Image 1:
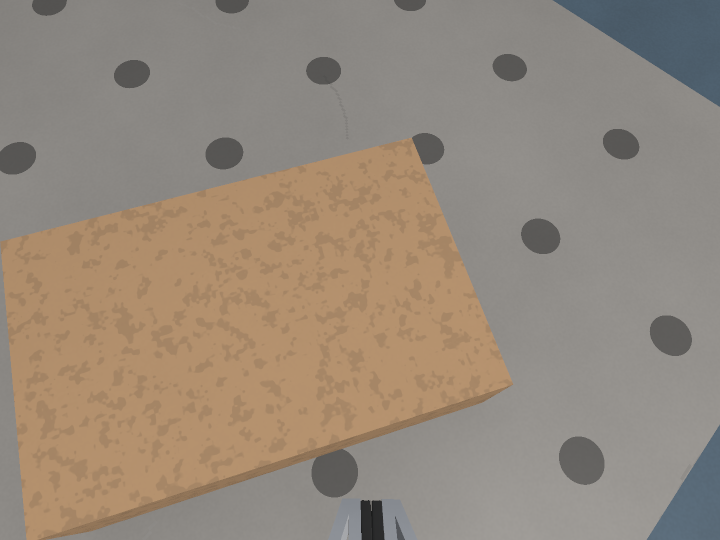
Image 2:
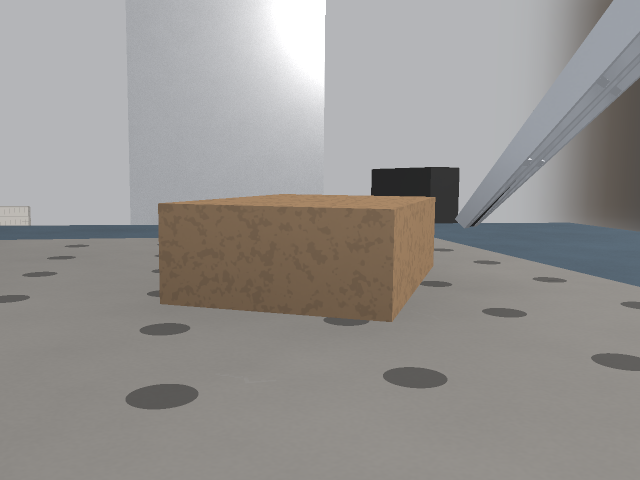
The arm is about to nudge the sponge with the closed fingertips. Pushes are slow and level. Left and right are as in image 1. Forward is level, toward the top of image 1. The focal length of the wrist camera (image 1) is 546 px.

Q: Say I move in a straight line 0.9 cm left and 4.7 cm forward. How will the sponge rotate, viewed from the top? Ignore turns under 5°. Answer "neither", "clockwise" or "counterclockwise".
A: counterclockwise

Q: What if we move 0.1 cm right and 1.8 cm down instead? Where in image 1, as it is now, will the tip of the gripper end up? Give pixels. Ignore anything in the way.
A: [372, 504]

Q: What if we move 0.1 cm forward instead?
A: [369, 500]

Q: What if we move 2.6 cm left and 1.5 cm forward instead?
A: [240, 427]

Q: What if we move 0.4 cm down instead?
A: [369, 506]
